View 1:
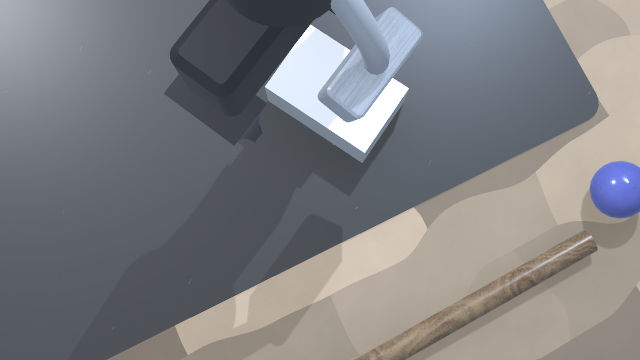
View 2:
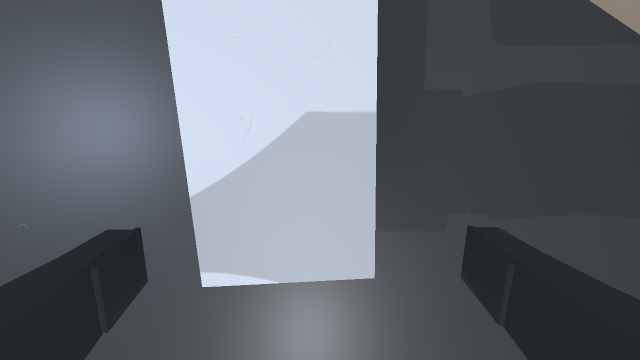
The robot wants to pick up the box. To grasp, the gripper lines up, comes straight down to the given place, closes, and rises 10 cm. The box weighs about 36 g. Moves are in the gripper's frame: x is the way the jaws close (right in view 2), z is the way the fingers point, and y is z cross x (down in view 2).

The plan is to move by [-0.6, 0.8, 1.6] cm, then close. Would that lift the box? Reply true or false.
true

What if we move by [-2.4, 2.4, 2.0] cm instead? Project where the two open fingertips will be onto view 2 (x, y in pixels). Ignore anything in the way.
[110, 290] and [367, 286]

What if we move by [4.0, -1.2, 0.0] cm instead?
[286, 214] and [603, 213]

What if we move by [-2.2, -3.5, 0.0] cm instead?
[39, 130] and [398, 132]

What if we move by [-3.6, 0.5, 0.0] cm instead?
[15, 272] and [339, 268]
